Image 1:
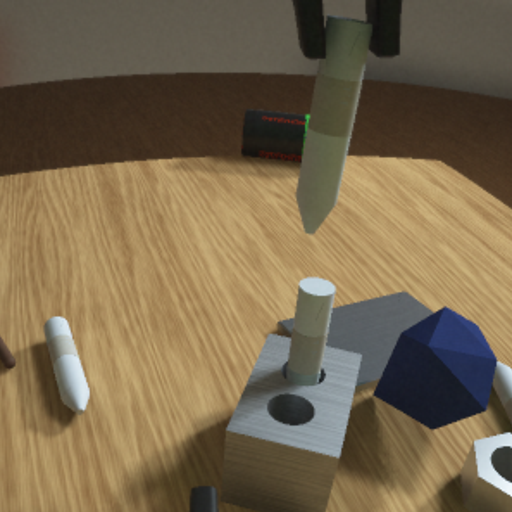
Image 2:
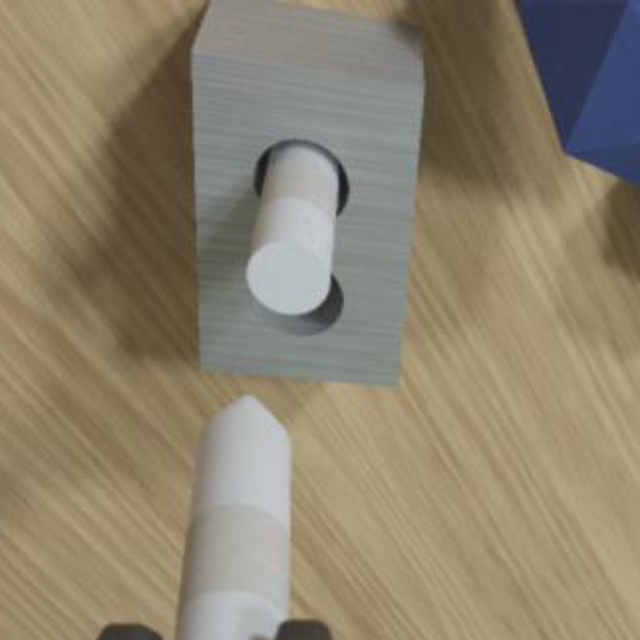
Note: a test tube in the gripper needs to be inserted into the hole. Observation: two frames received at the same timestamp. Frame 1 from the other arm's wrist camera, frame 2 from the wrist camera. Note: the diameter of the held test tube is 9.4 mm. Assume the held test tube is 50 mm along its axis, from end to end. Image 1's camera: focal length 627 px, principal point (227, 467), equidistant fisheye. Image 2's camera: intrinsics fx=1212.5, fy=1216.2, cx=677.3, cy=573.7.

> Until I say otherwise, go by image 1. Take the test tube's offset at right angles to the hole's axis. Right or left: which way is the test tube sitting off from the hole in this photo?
left

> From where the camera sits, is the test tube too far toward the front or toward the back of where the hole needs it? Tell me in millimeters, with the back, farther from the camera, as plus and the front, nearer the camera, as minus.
+10.4 mm

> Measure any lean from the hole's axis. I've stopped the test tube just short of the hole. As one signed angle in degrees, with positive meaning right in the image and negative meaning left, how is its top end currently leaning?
3°

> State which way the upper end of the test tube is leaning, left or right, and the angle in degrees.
Right, 3 degrees
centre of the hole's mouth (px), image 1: (291, 409)
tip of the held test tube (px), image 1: (309, 232)
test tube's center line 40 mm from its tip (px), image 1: (342, 64)
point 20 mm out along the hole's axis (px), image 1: (301, 345)
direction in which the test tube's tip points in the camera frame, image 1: [-0.11, 0.69, 0.72]
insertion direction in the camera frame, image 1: [-0.06, 0.70, 0.72]
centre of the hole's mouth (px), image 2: (298, 297)
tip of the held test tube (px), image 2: (247, 404)
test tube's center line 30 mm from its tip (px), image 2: (236, 577)
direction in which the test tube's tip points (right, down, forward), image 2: [-0.23, -0.64, 0.74]
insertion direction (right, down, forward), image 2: [-0.17, -0.64, 0.75]
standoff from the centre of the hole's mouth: 44.9 mm
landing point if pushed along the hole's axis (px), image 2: (276, 228)
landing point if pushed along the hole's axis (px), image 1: (287, 383)

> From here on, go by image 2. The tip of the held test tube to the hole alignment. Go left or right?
right

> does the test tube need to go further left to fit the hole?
no
